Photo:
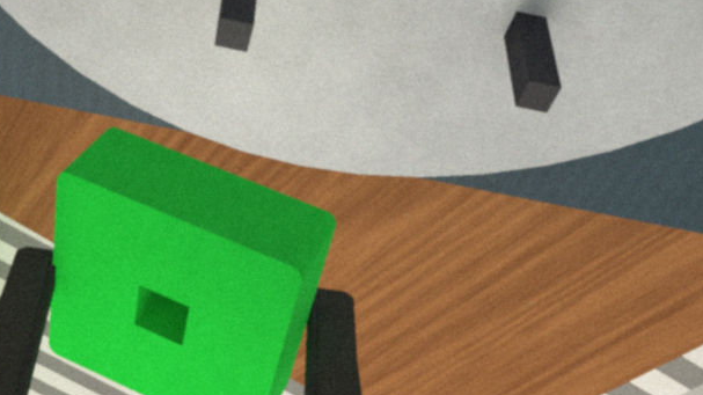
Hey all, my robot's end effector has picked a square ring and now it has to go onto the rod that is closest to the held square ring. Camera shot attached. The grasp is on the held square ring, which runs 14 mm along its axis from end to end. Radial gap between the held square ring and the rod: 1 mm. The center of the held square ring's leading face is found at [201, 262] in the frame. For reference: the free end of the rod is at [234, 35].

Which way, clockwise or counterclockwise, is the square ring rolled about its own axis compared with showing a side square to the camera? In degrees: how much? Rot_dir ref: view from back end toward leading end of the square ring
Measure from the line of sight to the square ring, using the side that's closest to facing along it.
Counterclockwise, 20°
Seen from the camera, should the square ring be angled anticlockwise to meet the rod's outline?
No
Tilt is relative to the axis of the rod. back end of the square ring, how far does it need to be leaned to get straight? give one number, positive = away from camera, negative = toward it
+9°
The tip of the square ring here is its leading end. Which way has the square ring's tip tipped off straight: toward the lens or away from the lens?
Away from the lens, by 9°.
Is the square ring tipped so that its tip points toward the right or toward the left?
Its tip points toward the right.
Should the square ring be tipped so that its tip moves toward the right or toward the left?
Its tip should move toward the left.
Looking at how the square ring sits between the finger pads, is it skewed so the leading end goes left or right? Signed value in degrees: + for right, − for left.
+21
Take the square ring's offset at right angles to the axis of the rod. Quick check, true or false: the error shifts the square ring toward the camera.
False
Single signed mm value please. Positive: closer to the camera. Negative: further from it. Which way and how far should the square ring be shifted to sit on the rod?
6.4
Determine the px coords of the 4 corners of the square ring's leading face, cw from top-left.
[107, 122], [339, 214], [286, 388], [91, 300]
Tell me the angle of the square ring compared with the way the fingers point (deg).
22°
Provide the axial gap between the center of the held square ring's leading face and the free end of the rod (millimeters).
50.4 mm
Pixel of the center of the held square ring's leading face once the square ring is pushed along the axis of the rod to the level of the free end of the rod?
[227, 63]
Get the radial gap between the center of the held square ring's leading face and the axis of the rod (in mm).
6.5 mm
